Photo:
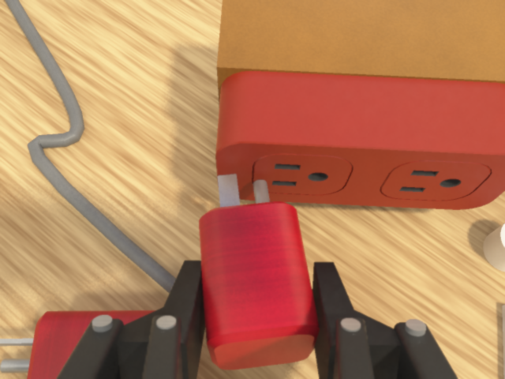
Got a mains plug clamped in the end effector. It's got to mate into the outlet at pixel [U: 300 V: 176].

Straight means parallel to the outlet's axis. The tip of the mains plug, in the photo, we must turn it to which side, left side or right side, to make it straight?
right
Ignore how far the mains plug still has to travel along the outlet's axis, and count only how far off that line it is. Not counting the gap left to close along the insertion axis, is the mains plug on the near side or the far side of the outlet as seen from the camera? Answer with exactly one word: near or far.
far
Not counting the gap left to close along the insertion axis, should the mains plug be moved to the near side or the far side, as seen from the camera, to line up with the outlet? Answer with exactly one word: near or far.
near
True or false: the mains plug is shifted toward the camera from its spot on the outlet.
False
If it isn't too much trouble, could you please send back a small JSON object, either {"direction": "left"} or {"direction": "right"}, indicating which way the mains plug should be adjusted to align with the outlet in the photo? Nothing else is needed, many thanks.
{"direction": "right"}
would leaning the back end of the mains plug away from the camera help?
yes
